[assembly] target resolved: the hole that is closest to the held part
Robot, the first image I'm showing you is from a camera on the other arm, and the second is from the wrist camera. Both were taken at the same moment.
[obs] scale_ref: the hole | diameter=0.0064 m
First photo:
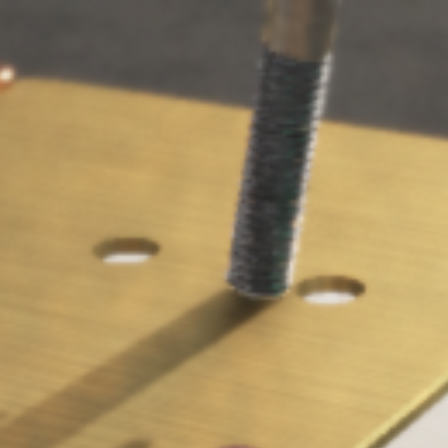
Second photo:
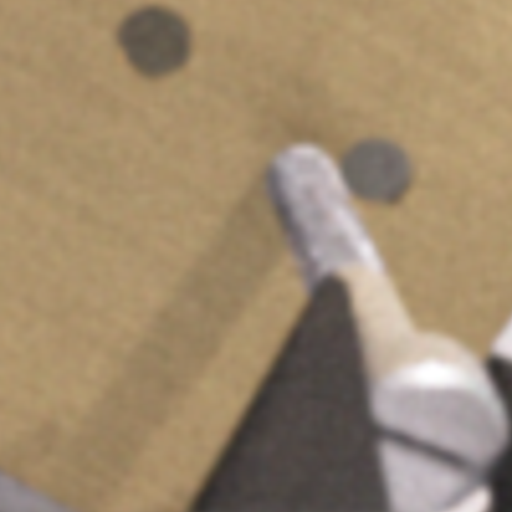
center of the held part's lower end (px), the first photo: (257, 284)
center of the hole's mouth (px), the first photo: (329, 288)
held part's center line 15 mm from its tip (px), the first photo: (284, 122)
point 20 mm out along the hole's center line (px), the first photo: (328, 60)
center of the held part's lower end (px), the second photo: (299, 177)
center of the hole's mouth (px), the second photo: (374, 174)
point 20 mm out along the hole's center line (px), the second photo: (389, 262)
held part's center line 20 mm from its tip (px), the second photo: (349, 289)
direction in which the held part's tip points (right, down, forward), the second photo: [-0.16, -0.40, 0.90]
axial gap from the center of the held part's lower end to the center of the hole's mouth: 0.7 mm
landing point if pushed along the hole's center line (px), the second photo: (299, 175)
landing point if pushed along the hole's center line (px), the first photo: (257, 291)
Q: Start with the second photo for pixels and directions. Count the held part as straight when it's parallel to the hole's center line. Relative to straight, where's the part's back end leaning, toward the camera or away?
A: It's leaning away from the camera.
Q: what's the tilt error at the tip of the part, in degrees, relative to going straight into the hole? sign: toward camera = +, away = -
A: +7°
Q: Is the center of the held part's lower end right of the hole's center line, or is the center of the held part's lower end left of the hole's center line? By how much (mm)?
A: 6.4 mm left
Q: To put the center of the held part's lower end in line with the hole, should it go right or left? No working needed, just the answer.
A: right
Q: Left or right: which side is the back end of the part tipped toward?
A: Right
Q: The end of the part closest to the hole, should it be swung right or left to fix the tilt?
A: It should be swung right.
